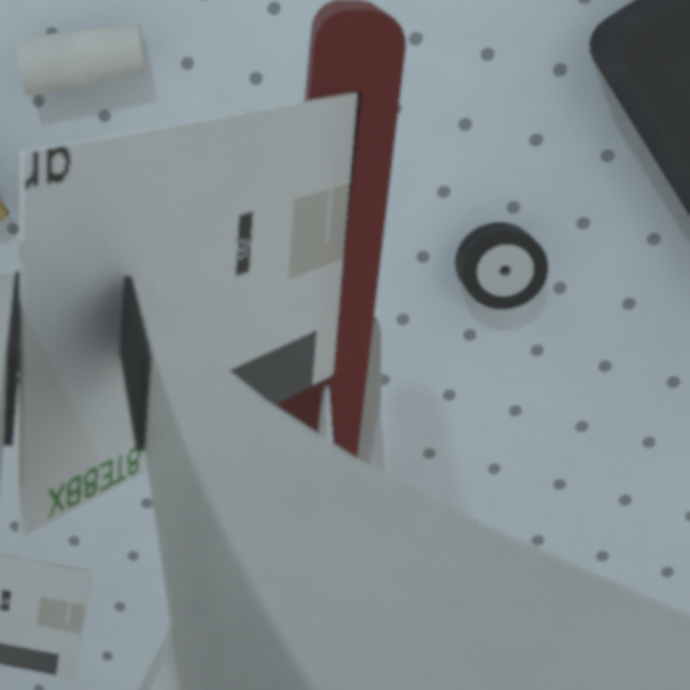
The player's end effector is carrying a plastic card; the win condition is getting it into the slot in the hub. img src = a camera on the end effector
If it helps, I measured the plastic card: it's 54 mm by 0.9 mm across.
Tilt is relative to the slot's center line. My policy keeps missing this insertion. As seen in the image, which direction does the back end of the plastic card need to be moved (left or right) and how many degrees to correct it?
Right, 30.9 degrees
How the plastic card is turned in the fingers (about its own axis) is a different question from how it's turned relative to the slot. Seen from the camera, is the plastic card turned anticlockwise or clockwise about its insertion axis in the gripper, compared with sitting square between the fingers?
Anticlockwise
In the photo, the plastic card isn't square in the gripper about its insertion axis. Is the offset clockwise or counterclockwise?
Counterclockwise
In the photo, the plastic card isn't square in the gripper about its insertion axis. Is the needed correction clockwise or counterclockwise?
Clockwise
